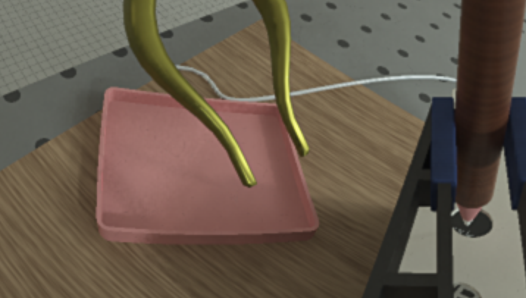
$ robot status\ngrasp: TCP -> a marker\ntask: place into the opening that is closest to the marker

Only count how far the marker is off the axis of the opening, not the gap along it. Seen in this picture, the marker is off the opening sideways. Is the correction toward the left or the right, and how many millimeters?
Toward the right, 2 mm
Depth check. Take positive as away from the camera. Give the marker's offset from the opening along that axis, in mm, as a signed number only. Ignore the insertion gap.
-4
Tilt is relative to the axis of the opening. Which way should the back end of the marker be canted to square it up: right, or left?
It should be canted right.
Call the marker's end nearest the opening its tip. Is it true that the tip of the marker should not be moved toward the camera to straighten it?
No
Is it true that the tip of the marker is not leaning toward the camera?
Yes
